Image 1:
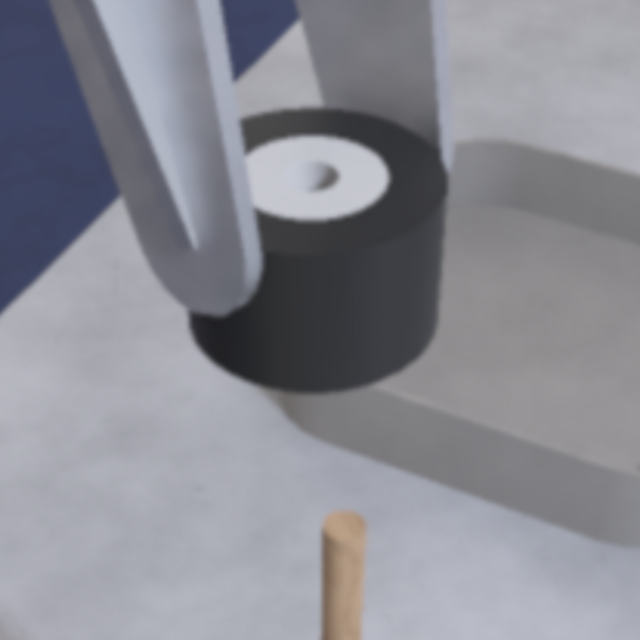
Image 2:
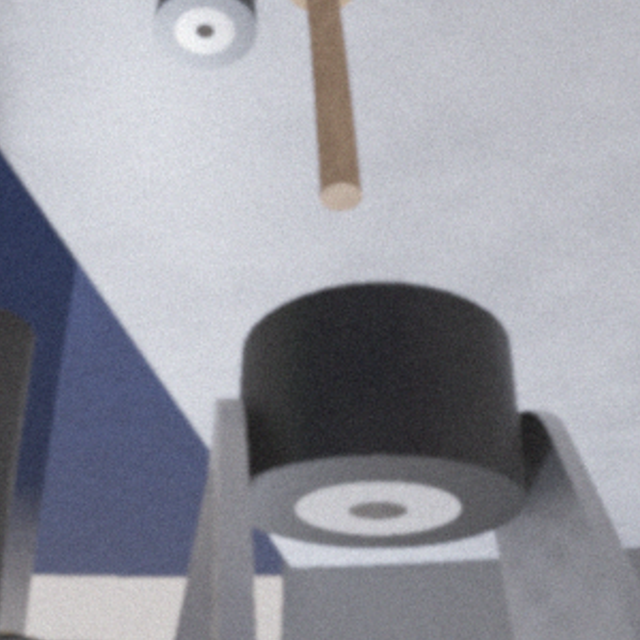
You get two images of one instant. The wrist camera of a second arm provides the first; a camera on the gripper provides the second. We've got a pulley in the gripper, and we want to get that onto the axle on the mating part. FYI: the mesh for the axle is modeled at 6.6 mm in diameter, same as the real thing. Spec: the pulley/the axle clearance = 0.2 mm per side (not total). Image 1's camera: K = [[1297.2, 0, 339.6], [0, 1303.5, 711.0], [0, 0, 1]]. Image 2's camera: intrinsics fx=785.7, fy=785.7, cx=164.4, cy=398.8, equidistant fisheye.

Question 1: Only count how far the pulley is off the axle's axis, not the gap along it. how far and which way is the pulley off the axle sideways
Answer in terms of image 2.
3.4 mm right
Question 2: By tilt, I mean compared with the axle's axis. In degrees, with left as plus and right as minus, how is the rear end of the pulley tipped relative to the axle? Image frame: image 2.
+2°
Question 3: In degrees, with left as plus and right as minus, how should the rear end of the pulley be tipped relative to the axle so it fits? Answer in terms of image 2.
-2°
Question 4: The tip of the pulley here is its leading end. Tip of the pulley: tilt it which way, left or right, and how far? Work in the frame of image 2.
2° to the left
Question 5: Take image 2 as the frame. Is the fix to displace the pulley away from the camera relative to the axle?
Yes
